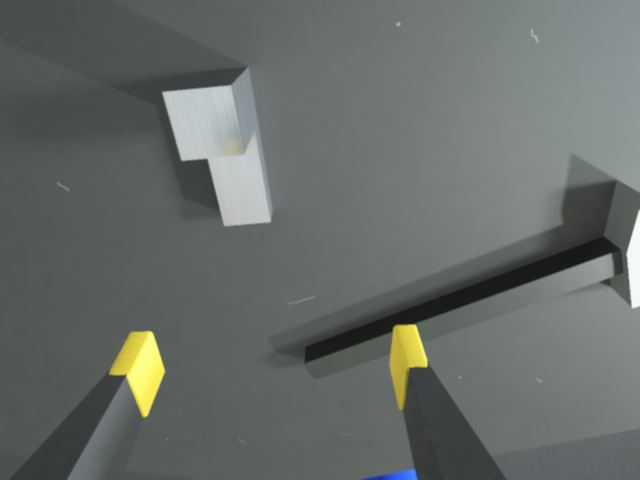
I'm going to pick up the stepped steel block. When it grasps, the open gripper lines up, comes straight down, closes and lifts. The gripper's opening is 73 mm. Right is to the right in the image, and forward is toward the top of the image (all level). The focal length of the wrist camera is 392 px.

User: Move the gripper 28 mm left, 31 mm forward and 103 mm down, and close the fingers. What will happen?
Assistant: It's held firmly, and lifts cleanly.
